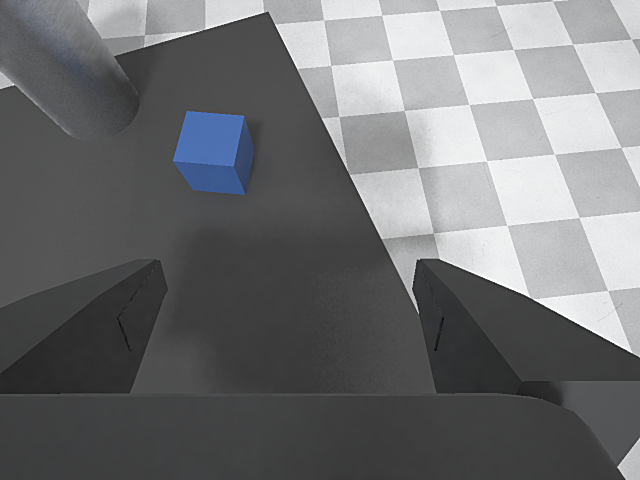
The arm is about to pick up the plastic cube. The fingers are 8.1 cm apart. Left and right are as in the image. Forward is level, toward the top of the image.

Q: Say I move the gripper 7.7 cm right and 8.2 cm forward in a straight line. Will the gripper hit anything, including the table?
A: No
